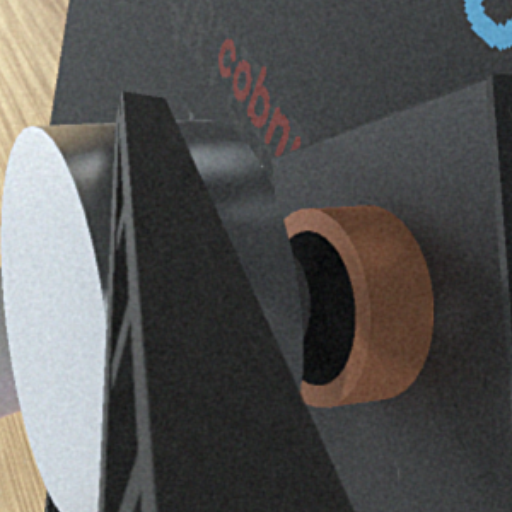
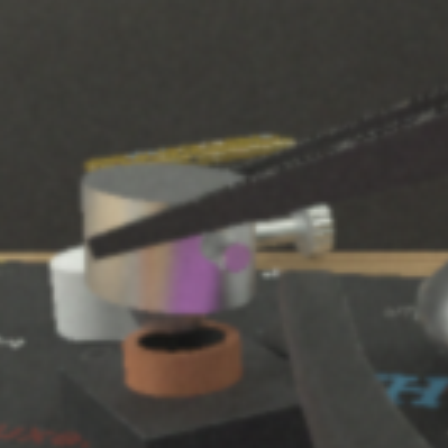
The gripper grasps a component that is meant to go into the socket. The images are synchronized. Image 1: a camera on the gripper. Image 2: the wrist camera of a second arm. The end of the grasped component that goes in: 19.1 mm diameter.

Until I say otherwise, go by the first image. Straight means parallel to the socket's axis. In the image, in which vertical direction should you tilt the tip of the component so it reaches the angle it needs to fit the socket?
Down
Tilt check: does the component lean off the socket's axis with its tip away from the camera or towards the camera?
Away
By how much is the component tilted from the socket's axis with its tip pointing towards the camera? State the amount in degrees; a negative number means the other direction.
-3.8
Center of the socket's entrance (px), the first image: (309, 308)
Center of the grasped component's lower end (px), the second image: (168, 322)
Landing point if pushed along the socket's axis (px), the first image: (300, 295)
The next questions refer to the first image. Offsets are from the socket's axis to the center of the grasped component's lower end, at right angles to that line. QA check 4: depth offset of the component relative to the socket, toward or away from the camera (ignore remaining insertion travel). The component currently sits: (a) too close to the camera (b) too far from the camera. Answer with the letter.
b
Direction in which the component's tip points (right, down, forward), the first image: [0.92, -0.12, 0.38]
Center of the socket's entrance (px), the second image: (181, 338)
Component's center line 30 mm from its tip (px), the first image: (54, 327)
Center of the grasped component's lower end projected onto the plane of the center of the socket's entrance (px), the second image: (170, 338)
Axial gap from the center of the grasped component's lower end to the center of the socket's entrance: 3 mm
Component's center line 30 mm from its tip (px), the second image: (168, 185)
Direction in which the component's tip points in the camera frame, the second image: [0.01, 0.96, 0.27]
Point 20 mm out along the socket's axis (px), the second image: (174, 248)
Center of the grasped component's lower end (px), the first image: (276, 298)
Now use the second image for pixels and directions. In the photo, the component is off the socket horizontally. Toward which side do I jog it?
The right side
